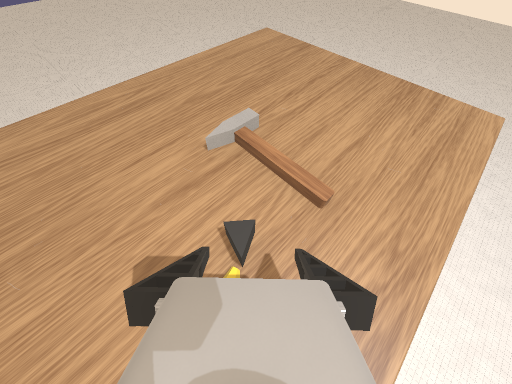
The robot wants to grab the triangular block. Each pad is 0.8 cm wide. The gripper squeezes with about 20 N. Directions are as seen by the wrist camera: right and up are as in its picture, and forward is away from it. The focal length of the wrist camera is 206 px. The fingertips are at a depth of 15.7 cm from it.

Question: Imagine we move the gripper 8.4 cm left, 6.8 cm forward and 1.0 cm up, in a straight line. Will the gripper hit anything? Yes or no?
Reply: Yes
